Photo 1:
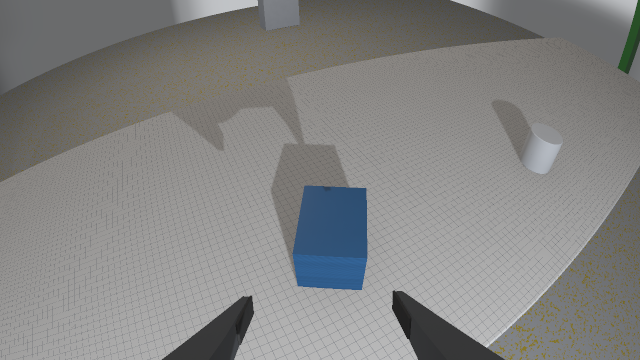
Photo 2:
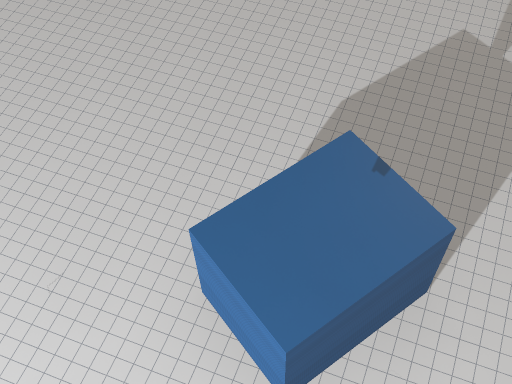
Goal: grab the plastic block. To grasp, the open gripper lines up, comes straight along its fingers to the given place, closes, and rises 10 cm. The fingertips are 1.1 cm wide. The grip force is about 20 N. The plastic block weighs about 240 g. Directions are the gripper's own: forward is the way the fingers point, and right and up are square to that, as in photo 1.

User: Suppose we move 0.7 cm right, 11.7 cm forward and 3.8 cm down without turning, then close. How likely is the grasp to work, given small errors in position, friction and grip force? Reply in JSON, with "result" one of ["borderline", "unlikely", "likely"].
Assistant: {"result": "unlikely"}
